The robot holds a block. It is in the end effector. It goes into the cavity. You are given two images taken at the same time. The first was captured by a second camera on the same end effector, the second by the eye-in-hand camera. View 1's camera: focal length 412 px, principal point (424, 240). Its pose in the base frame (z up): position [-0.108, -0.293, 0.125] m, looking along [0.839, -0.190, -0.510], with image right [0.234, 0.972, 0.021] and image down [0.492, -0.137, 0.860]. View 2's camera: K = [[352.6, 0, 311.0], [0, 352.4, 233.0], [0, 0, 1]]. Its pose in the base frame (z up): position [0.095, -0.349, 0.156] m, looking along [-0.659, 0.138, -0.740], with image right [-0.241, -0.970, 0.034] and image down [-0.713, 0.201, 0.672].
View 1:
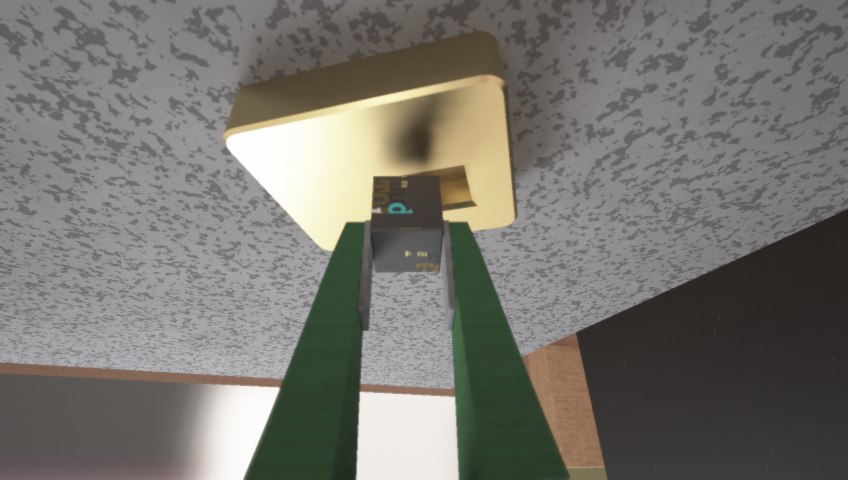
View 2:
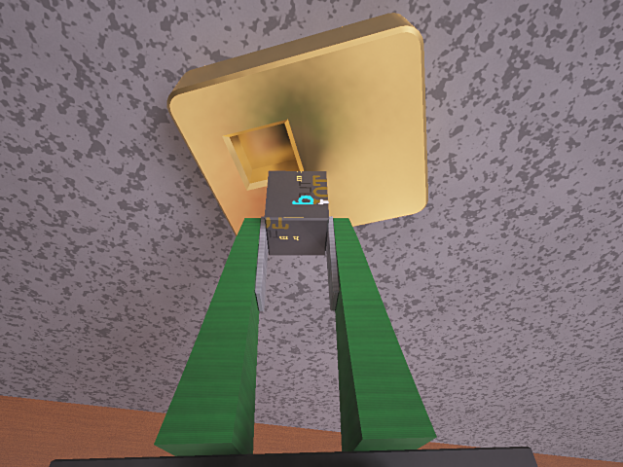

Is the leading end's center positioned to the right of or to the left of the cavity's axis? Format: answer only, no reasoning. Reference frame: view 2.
Right
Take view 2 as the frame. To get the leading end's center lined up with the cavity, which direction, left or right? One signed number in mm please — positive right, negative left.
-14.1
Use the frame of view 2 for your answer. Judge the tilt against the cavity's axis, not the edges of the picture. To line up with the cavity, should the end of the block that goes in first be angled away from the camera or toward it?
away
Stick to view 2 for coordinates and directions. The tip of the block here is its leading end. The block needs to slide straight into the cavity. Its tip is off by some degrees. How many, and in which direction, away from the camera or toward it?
9 degrees, toward the camera.
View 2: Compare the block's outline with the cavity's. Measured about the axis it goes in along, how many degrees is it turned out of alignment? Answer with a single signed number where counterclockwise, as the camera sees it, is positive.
-15 degrees
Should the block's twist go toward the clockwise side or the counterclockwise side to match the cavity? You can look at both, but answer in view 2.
counterclockwise
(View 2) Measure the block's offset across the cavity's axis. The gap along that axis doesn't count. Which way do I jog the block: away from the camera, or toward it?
toward
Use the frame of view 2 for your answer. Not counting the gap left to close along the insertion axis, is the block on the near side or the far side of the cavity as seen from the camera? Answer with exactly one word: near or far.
far
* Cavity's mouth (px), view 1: (439, 192)
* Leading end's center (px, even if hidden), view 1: (406, 198)
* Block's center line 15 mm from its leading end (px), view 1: (406, 228)
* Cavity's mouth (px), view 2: (265, 157)
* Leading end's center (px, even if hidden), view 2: (297, 190)
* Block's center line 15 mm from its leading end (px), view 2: (297, 217)
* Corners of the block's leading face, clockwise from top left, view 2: (270, 170), (324, 171), (321, 208), (273, 207)
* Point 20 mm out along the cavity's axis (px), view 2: (262, 184)
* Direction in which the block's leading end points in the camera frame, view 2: [-0.02, -0.78, 0.62]
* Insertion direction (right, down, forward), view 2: [-0.03, -0.67, 0.74]
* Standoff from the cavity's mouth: 10.4 mm
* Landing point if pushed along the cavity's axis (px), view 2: (297, 177)
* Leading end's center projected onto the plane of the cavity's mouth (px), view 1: (406, 176)
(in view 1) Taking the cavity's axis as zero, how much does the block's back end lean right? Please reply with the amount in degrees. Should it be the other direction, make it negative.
1
